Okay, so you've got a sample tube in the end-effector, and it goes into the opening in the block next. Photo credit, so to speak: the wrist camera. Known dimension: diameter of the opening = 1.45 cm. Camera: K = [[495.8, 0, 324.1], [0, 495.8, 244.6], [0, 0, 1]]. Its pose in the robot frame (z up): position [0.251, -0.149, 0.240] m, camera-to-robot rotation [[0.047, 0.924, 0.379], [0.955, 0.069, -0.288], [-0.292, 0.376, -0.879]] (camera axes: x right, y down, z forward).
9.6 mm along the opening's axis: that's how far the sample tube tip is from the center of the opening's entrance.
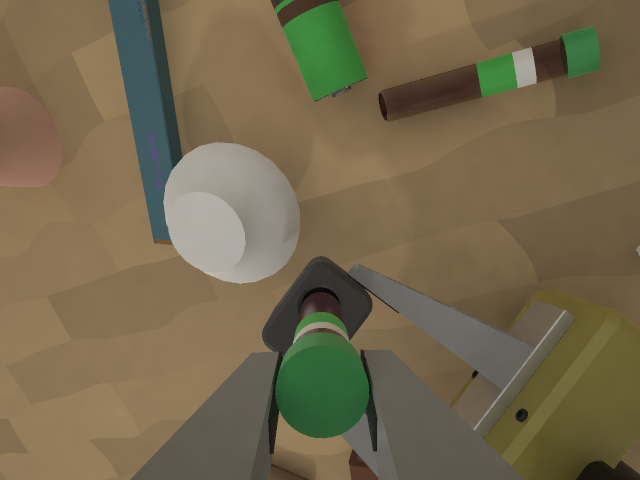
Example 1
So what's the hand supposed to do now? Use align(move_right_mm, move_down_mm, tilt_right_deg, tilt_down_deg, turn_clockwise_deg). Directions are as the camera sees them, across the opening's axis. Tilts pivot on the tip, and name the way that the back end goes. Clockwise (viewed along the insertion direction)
align(0.0, 0.0, 0, 0, 0)
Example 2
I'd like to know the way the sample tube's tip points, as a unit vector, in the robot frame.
[0.35, -0.30, -0.89]
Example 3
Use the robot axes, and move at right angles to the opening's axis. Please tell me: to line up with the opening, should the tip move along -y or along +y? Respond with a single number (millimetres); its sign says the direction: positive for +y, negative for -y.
0
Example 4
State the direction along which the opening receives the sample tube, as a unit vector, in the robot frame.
[0.35, -0.30, -0.89]
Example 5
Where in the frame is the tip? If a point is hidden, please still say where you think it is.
[320, 311]
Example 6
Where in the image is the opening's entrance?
[320, 307]
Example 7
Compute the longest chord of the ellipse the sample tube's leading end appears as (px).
36 px
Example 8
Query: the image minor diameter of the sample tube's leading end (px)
35 px
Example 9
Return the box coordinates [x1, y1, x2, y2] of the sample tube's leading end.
[302, 293, 338, 329]
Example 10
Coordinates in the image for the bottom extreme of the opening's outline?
[320, 326]
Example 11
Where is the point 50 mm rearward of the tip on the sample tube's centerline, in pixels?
[321, 346]
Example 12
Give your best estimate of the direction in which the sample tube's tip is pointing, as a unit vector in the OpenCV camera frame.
[-0.01, -0.03, 1.00]
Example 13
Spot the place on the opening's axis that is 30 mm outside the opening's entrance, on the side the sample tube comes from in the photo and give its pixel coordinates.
[321, 323]
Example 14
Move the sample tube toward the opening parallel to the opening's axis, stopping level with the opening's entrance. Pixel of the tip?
[320, 307]
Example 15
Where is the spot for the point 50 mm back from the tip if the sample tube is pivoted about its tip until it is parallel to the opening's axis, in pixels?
[321, 346]
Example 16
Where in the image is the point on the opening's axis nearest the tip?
[320, 311]
